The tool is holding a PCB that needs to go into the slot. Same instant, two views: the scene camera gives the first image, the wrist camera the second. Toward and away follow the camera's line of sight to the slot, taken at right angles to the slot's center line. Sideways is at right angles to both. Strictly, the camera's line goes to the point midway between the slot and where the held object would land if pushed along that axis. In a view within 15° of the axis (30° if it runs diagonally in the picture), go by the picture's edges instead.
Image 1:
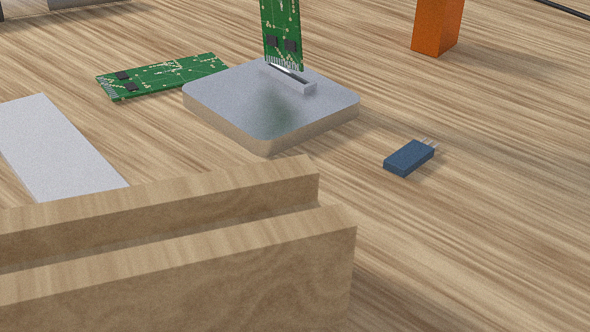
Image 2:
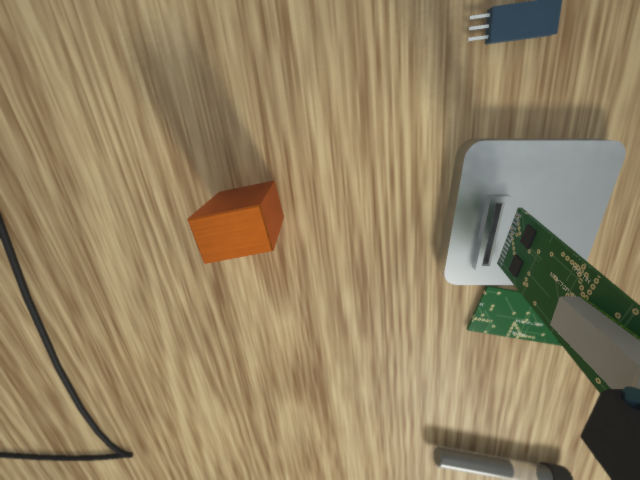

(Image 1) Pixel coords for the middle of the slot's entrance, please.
[287, 72]
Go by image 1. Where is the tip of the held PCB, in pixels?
[283, 66]
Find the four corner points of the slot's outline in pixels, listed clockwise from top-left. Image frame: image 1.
[266, 63], [270, 61], [308, 82], [304, 83]
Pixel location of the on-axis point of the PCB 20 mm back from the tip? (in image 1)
[280, 27]
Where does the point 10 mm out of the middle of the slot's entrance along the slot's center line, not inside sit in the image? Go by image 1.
[287, 54]
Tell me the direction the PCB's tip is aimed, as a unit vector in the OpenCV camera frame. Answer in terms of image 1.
[0.07, 0.89, 0.46]
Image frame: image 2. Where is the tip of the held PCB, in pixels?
[508, 236]
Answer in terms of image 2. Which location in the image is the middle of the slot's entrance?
[492, 235]
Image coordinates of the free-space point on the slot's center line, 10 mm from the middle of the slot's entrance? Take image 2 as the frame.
[505, 244]
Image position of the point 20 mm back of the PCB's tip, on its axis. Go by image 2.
[535, 264]
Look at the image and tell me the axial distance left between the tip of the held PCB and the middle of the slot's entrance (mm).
5
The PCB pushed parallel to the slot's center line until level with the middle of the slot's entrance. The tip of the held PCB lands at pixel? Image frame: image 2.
[501, 232]
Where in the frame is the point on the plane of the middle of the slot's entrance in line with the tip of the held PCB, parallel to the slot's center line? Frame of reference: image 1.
[283, 75]
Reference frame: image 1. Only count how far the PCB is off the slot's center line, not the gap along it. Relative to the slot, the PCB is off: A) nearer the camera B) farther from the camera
A
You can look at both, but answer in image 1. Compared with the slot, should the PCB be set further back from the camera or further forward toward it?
Further back
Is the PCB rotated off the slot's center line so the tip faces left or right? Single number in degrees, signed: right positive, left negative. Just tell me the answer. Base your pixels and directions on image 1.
6
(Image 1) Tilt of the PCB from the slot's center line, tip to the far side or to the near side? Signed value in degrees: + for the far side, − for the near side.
-7
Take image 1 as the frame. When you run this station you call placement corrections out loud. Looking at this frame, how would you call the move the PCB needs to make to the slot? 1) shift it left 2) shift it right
2
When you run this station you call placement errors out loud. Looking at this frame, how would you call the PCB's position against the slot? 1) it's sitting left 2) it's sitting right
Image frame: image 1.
1
